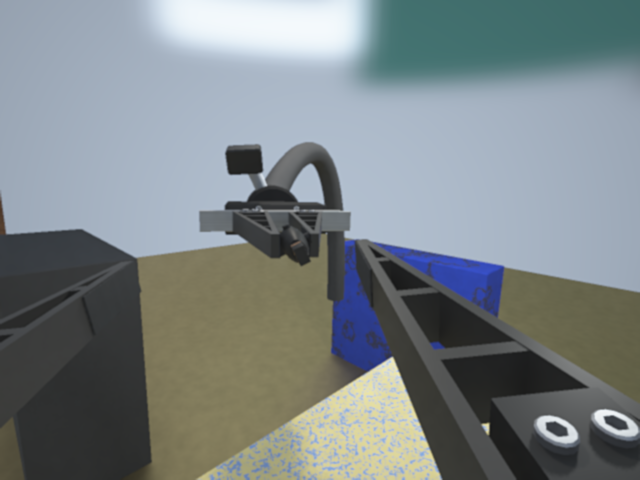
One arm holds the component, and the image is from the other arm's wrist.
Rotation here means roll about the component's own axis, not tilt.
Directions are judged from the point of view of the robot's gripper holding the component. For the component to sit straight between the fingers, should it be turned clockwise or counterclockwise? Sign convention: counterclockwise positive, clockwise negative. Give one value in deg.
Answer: 25

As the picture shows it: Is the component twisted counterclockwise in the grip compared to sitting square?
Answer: yes
